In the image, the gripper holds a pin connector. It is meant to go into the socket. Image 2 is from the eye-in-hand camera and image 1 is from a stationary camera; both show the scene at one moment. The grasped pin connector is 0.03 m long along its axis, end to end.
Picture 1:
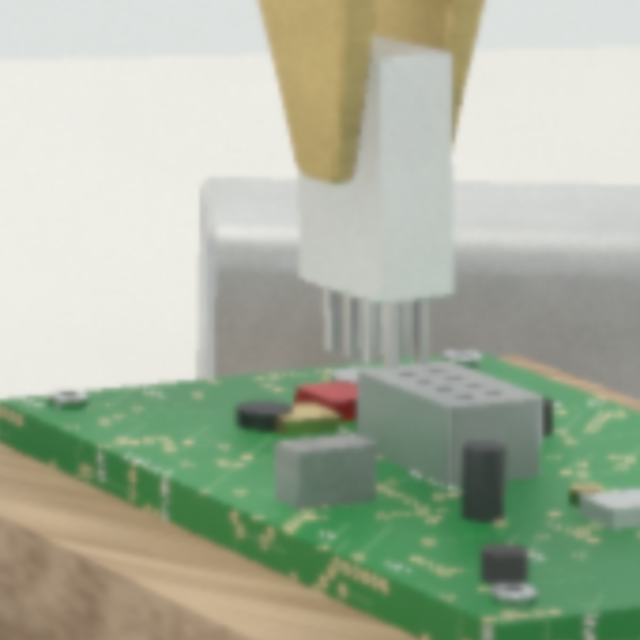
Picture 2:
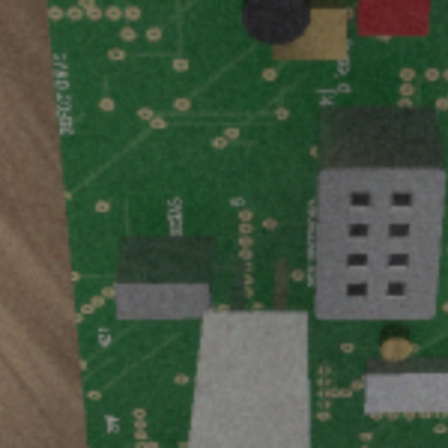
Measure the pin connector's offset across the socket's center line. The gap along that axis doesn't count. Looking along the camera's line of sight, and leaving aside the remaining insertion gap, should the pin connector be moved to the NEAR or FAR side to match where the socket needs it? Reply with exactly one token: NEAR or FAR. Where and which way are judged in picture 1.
FAR
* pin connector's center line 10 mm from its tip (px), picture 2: (255, 416)
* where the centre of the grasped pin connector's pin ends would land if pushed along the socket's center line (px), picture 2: (263, 271)
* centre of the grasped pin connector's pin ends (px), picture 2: (262, 310)

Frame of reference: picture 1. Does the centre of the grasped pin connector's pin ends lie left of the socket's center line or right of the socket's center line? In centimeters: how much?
left, 0.70 cm

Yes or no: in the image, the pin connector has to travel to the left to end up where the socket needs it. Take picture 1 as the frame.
No
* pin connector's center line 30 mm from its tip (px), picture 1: (372, 48)

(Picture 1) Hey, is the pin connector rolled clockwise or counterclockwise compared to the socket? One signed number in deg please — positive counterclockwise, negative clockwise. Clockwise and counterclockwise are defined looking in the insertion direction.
1

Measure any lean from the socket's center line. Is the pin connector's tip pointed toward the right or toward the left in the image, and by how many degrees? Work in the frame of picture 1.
Toward the right, 2°
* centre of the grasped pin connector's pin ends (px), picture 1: (377, 357)

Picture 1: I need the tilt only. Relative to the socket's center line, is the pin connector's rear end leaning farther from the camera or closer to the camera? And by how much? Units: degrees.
farther, 1 degree
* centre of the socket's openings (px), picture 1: (449, 383)
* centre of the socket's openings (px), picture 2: (378, 247)
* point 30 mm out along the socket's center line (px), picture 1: (457, 80)
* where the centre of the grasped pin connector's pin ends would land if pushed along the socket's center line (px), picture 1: (376, 398)
